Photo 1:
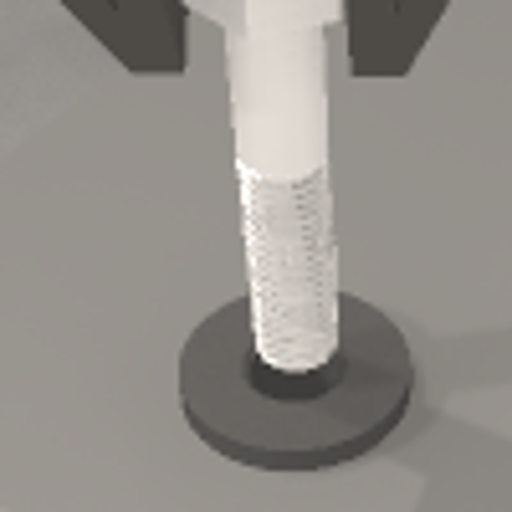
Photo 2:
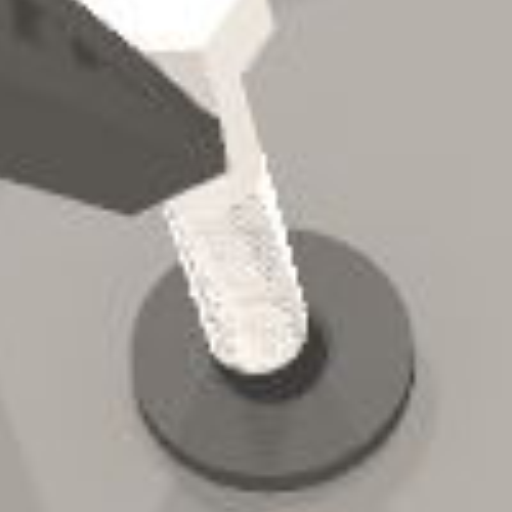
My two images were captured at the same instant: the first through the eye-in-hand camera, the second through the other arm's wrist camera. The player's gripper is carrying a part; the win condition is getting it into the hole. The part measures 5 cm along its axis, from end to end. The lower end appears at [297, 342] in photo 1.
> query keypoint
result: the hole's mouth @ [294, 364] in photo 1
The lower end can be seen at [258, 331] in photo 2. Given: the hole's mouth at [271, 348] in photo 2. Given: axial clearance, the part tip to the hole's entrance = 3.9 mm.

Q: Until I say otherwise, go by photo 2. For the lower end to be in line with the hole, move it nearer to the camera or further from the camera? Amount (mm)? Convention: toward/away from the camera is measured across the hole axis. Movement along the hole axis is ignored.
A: 0.5 mm further
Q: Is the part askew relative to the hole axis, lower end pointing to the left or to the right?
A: Right
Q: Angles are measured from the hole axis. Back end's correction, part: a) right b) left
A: a
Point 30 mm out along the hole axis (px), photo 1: [278, 114]
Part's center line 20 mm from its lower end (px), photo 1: [285, 189]
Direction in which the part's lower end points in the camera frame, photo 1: [-0.01, 0.62, 0.79]
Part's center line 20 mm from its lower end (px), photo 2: [219, 200]
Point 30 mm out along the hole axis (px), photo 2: [245, 144]
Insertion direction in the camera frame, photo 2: [0.00, 0.48, 0.88]
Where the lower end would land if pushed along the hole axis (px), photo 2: [262, 355]
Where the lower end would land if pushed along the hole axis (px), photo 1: [299, 371]
